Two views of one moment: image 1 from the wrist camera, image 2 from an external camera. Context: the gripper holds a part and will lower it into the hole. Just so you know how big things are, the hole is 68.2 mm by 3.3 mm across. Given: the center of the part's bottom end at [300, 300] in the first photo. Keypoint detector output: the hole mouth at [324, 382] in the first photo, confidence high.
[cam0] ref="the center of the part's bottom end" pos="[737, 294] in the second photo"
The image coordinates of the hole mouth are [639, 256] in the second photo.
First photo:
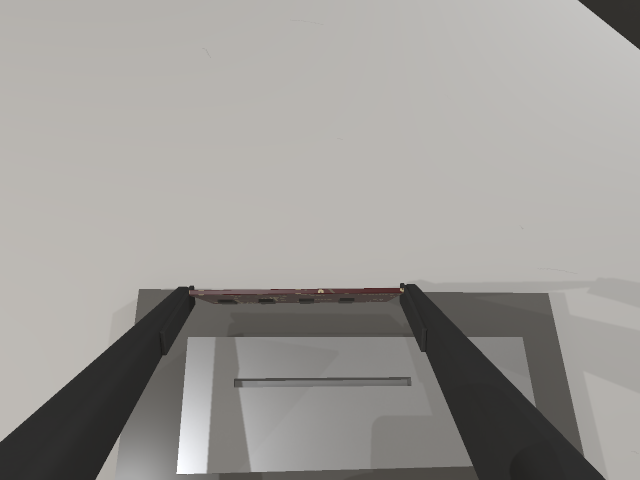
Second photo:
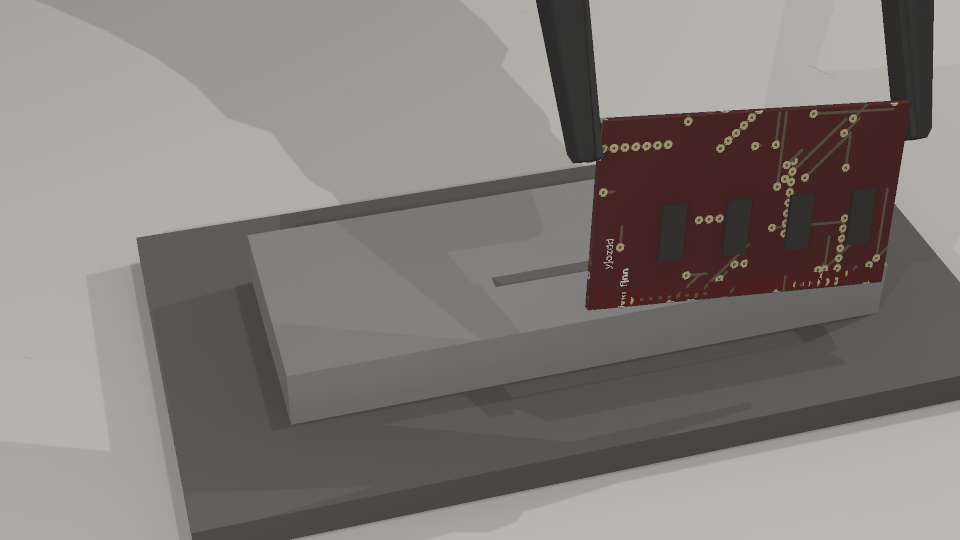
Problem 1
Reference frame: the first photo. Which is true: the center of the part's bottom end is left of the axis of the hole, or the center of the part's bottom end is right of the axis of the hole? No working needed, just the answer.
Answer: left

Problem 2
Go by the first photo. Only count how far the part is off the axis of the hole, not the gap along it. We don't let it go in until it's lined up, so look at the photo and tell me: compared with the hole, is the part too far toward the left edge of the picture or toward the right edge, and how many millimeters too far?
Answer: Toward the left edge, 10 mm

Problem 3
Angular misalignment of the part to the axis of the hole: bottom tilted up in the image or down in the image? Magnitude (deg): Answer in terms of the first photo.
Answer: up, 14°

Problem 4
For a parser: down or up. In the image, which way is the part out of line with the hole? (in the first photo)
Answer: up

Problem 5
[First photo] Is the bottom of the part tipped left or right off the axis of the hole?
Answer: right

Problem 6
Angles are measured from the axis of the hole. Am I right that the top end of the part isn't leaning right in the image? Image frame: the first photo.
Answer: Yes
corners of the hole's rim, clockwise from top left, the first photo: [234, 378], [410, 377], [411, 385], [233, 387]
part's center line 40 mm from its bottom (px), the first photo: [296, 291]
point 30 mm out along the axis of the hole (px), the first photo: [334, 367]
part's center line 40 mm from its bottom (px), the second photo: [759, 110]
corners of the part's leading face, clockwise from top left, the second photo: [590, 307], [872, 279], [876, 283], [593, 310]
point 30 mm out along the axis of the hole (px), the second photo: [650, 145]
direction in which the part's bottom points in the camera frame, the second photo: [-0.04, 0.91, 0.41]
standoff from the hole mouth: 10 mm
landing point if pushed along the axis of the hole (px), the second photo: [731, 332]
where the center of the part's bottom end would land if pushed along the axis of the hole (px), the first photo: [298, 308]
